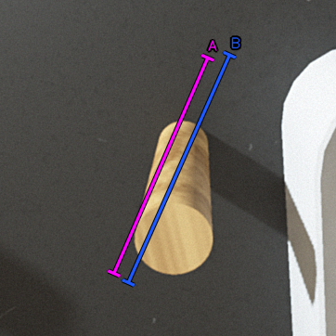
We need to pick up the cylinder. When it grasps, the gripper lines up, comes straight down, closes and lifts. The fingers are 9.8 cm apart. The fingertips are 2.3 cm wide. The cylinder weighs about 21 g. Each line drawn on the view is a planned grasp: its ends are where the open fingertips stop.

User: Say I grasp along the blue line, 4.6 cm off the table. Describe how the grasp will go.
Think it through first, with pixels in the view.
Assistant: Open fingertips: (128, 282) and (229, 55)
Way in: clear.
The fingers overlap it by 4.3 cm from their tips.
Width at the pads: 2.2 cm
Once gripped, the pads press on it head-on.
Weight: about 21 g
Center of mass: (179, 181), 0.2 cm horizontally from the middle of where it's gripped
The pads can hold that.
Answer: It's held firmly, and lifts cleanly.
